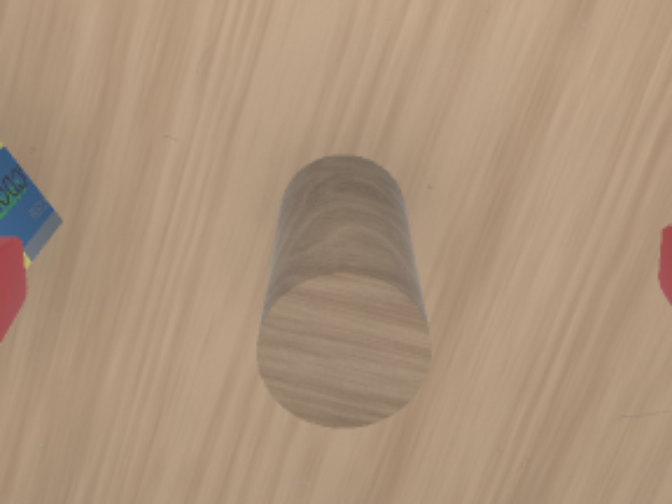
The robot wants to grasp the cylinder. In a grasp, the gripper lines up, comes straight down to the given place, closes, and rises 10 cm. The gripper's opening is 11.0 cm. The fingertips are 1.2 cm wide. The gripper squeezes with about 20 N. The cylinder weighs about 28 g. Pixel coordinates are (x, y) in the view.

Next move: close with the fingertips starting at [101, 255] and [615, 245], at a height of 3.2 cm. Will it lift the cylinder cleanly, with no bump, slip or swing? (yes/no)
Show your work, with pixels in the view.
Way in: clear.
The fingers overlap it by 2.5 cm from their tips.
Width at the pads: 3.2 cm
Once gripped, the pads press on it head-on.
Weight: about 28 g
Center of mass: [343, 271], 0.7 cm horizontally from the middle of where it's gripped
The pads can hold that.
Answer: yes
